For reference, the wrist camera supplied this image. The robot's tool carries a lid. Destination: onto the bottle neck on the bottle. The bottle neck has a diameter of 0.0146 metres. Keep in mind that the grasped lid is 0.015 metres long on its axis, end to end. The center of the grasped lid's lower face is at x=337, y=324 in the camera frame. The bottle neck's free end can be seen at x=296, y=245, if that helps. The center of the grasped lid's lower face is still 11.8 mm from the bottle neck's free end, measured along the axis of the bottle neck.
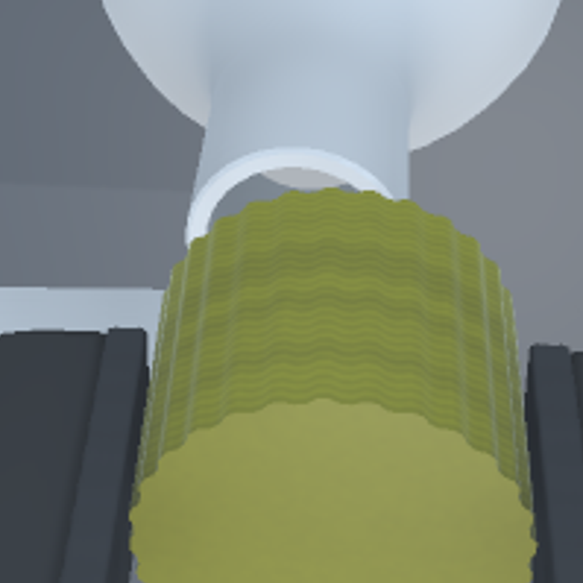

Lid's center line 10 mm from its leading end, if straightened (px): x=329, y=453

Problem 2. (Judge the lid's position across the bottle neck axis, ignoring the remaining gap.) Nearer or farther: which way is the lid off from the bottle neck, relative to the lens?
Nearer

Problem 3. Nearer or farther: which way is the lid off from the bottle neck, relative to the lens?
Nearer
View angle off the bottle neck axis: 37°

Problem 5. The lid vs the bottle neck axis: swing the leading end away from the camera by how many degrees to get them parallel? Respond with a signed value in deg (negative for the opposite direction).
6

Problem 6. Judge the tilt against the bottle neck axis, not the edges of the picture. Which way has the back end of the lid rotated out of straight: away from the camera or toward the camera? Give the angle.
Away from the camera, 6°
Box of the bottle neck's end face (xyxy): [186, 150, 408, 336]
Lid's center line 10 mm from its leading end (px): x=333, y=469
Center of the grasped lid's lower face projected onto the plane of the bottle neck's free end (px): x=345, y=202
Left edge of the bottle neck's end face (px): x=185, y=234

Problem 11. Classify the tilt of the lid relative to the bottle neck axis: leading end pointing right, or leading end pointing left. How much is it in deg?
2° left
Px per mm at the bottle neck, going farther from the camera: 12.8
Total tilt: 6°
